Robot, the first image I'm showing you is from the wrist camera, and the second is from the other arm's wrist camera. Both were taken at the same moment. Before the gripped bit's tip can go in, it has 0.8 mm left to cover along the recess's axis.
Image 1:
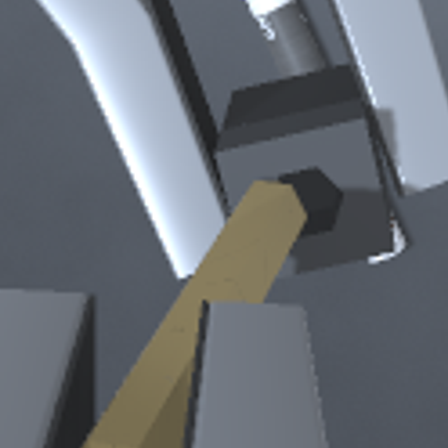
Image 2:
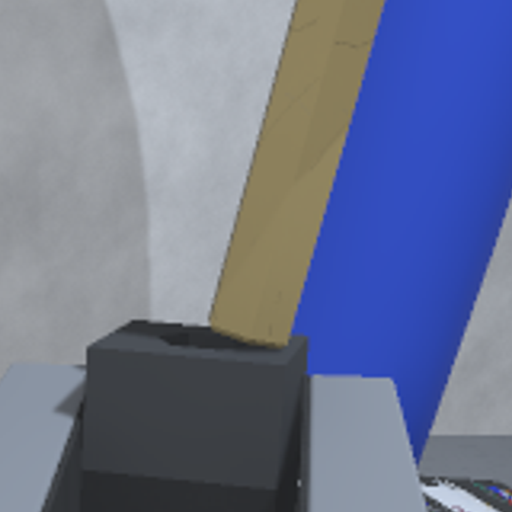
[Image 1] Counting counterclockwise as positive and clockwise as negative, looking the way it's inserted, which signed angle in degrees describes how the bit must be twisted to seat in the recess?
17°
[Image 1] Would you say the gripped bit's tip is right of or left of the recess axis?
Left
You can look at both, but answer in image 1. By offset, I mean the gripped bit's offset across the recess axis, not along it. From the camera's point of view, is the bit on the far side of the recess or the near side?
The far side
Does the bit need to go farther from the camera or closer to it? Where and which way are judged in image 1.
Closer to the camera, by 1 mm.
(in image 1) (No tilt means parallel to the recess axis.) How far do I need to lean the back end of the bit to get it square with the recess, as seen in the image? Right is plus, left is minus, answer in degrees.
10°
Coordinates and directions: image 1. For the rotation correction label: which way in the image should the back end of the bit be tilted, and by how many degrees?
Right, 10°
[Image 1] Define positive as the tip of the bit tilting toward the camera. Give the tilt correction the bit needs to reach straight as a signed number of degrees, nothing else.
-7
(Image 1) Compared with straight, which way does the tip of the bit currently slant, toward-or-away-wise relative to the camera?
Toward the camera
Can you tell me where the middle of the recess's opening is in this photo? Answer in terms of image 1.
(306, 203)
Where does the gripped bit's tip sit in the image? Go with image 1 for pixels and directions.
(272, 210)
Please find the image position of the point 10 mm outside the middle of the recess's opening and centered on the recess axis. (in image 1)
(304, 228)
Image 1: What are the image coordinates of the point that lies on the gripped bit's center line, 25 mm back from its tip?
(217, 304)
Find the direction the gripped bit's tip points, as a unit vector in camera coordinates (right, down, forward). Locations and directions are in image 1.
[0.21, -0.41, 0.89]
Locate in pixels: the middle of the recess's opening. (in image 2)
(204, 340)
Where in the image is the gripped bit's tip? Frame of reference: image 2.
(245, 336)
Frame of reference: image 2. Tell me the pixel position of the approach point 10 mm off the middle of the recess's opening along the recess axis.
(210, 230)
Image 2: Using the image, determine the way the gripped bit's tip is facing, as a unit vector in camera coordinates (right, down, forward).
[-0.27, 0.95, 0.15]
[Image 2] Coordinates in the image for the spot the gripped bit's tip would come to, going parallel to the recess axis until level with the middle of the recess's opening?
(245, 345)
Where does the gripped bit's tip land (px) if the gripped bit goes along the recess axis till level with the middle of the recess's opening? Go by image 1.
(272, 208)
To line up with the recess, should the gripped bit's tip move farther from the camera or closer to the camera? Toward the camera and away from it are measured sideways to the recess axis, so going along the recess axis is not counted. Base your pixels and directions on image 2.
Farther
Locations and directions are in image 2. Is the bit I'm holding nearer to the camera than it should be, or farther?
It's nearer than it should be.
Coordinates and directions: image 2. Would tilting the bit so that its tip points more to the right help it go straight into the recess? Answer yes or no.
yes
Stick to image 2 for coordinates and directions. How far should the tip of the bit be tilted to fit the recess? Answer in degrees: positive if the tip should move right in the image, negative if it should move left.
+12°
